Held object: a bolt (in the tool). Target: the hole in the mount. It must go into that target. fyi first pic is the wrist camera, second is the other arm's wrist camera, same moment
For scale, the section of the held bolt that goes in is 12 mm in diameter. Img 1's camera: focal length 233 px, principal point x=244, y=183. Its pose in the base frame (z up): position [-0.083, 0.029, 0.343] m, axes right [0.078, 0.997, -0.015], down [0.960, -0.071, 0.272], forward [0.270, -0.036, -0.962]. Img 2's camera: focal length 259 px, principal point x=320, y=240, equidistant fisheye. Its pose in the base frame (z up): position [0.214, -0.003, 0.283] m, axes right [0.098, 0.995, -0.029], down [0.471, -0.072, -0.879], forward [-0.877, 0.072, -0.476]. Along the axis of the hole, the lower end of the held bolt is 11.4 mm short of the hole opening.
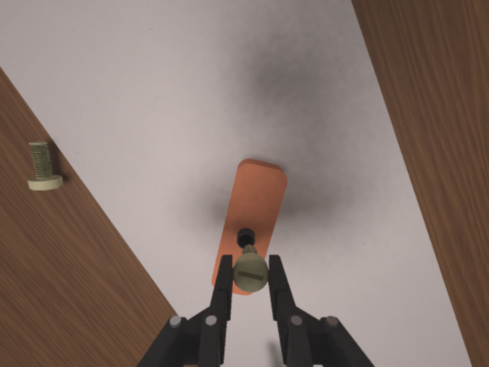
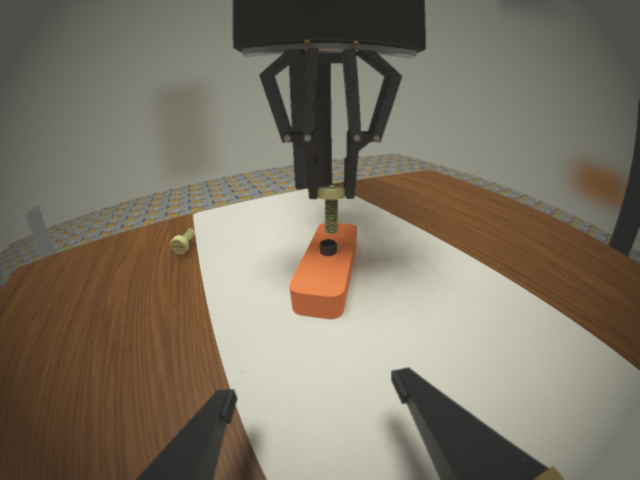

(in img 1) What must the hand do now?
Swing the bolt's rear end 10.9° to the far side, pivoting on its tip. Move the bolt 3 mm left and 3 mm to the near side. Then push it straight in.
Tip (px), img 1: x=249, y=252
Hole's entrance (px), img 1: x=245, y=241
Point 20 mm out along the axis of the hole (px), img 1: x=245, y=255
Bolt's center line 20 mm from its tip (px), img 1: x=250, y=263
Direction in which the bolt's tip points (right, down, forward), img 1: [0.00, -0.08, 1.00]
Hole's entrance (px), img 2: x=328, y=242
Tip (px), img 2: x=331, y=232
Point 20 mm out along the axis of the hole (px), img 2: x=327, y=222
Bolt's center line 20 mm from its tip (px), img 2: x=331, y=209
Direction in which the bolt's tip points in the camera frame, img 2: [0.02, 0.95, 0.30]
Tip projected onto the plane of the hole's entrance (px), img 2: x=331, y=244
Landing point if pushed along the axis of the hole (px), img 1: x=249, y=244
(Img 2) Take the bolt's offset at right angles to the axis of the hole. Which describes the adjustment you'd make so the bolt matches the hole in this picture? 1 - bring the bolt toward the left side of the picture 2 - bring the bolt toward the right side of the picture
1
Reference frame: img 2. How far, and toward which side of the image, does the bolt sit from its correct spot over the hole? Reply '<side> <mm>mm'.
right 3mm
